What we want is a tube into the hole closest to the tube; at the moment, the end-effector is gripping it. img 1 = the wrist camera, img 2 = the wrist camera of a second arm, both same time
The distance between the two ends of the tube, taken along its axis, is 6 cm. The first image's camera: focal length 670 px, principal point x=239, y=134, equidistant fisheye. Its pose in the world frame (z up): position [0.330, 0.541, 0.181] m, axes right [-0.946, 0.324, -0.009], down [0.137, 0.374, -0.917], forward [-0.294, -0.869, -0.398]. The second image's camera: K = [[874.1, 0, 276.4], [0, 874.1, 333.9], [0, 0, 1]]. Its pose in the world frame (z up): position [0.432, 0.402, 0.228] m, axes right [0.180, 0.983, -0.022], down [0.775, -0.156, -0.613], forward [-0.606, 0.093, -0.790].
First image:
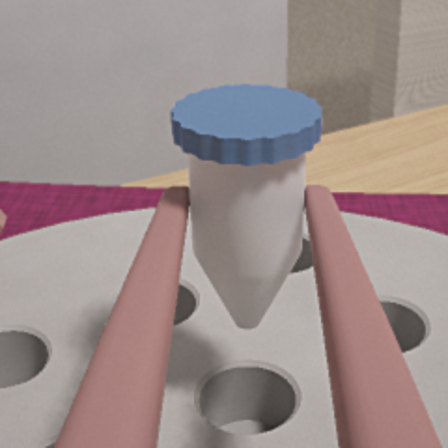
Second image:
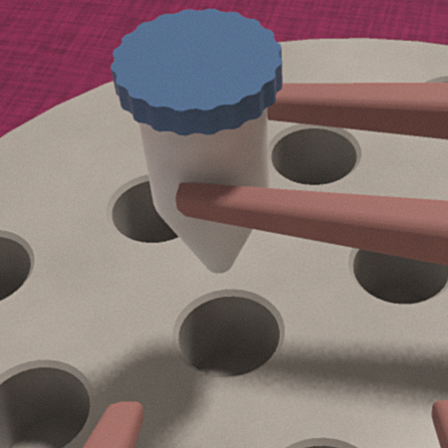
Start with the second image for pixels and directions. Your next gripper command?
Shift the tube 1 mm to the right. Then guide it straight in.
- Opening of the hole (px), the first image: x=247, y=395
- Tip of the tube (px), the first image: x=247, y=321
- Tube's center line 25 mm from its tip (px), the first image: x=247, y=241
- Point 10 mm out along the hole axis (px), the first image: x=247, y=370
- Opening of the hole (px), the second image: x=228, y=331
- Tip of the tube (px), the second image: x=219, y=263
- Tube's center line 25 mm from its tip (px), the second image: x=211, y=188
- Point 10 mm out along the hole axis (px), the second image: x=226, y=308
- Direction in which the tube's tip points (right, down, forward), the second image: [0.02, 0.61, 0.79]
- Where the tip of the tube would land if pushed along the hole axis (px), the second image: x=226, y=331
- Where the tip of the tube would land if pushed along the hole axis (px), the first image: x=247, y=394
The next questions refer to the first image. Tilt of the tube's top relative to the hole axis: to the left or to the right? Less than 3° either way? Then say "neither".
neither
